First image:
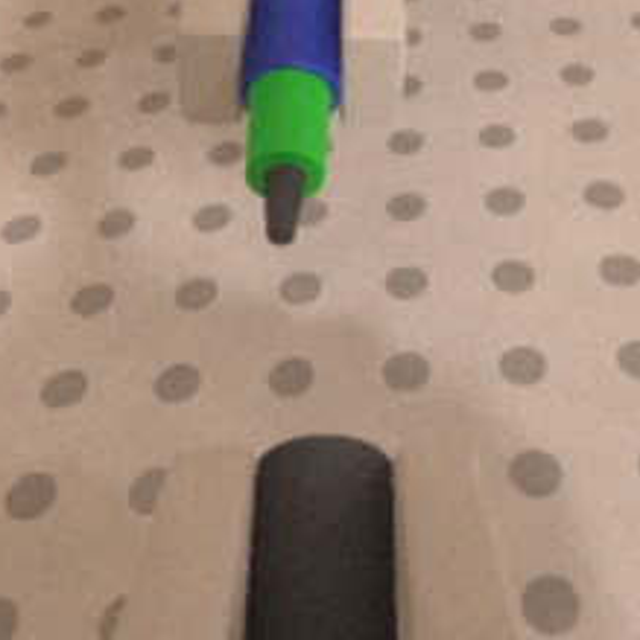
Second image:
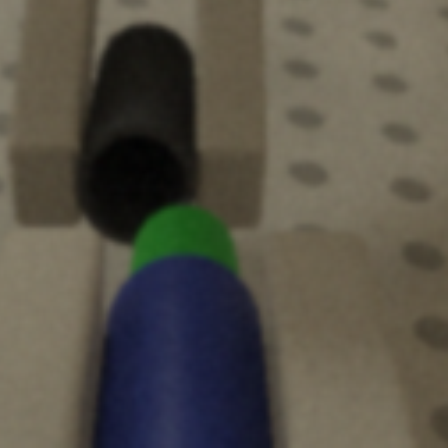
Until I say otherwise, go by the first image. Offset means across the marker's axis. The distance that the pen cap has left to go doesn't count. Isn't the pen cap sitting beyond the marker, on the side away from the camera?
Yes
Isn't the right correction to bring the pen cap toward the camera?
Yes
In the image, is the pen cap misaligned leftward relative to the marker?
No
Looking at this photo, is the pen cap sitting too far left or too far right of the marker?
It's sitting too far right.
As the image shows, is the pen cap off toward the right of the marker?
Yes
